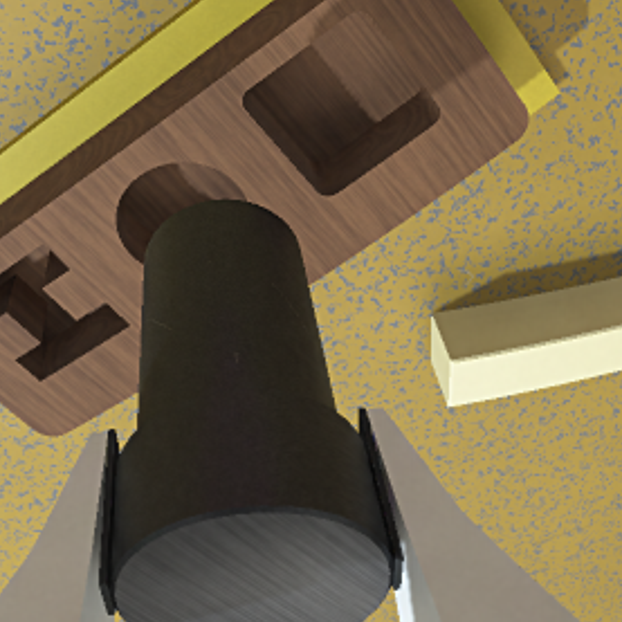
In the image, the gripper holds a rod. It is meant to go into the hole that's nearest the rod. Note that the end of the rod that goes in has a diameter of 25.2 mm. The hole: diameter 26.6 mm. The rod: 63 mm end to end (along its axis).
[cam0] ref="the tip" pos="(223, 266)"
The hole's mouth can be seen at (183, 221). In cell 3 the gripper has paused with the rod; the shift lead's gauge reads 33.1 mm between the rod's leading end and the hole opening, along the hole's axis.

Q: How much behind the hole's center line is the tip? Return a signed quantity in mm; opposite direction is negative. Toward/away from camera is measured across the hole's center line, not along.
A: -11.8

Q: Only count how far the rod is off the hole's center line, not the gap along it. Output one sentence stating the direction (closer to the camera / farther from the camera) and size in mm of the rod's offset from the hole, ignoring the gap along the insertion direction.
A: The rod is 11.8 mm closer to the camera.
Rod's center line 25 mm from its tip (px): (232, 369)
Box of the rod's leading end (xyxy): [144, 199, 302, 327]
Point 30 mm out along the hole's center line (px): (185, 314)
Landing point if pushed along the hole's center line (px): (214, 167)
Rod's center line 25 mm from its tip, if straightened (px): (232, 369)
